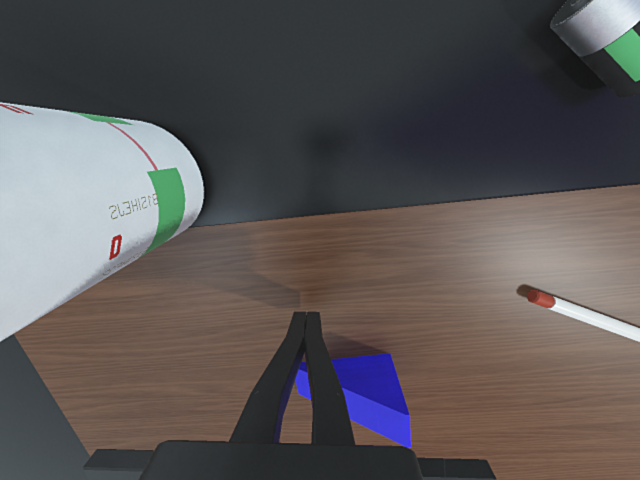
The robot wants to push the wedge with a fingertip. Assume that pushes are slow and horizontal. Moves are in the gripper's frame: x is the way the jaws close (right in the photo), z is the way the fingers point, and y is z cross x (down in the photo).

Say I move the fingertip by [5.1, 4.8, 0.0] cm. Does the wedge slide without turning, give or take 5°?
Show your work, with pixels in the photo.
The push goes from [306, 320] to [379, 377].
In the photo, it goes mostly right.
The center of mass is at [359, 389].
The push's line passes above the center of mass.
Pushing right, above the center of mass, turns it clockwise.
Answer: No.

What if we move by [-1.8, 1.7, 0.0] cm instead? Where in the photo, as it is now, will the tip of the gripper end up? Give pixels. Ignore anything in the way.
[280, 340]

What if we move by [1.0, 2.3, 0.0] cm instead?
[321, 348]

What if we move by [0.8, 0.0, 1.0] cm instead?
[320, 311]

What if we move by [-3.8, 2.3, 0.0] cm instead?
[251, 347]
